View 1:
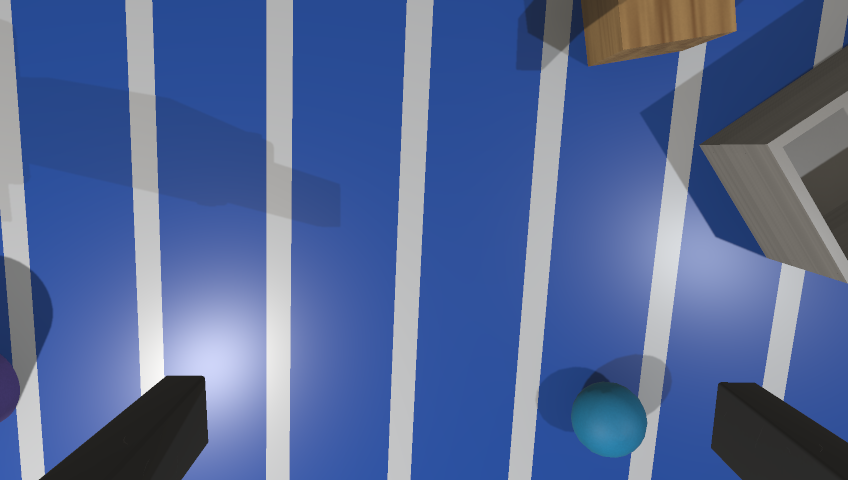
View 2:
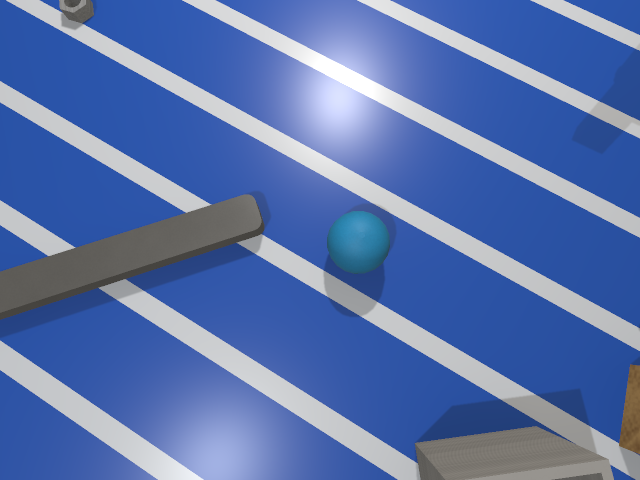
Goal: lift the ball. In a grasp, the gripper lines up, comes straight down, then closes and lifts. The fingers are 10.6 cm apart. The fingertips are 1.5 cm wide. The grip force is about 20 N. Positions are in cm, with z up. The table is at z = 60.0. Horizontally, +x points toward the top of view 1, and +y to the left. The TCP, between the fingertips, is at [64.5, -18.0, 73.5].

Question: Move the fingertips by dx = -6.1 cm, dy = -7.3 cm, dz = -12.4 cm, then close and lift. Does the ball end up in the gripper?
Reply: Yes
